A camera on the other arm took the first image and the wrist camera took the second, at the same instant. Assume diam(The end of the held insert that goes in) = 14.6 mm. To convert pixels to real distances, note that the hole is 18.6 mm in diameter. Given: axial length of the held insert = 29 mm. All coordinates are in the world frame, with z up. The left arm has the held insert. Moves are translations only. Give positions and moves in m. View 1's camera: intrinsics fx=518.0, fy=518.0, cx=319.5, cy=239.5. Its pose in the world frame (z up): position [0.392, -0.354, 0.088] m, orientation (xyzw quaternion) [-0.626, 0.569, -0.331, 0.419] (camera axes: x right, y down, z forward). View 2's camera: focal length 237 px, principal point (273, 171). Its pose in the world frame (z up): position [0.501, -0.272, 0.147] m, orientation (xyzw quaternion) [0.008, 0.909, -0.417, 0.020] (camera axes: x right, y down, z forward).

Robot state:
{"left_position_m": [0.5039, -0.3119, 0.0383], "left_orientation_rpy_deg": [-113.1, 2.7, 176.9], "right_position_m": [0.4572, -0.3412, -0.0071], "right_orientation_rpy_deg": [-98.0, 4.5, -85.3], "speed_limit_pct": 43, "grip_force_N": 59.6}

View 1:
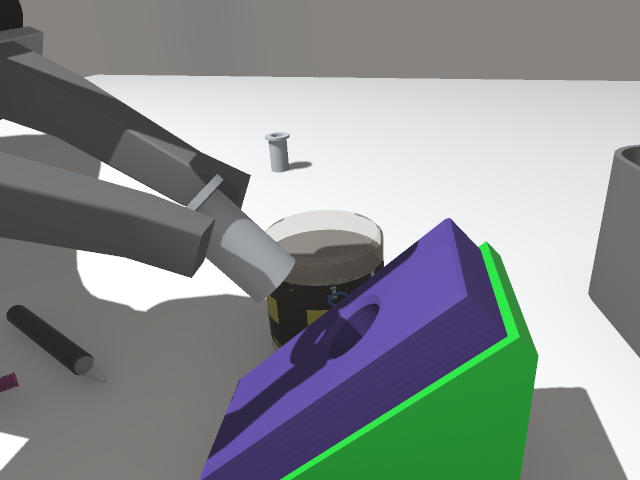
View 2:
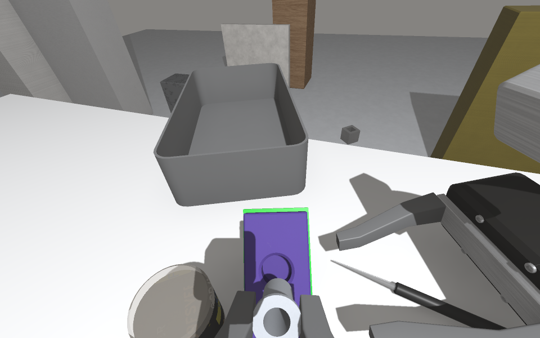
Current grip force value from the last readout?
59.6 N
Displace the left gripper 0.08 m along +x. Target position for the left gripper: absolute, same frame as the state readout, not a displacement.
[0.5839, -0.3119, 0.0383]
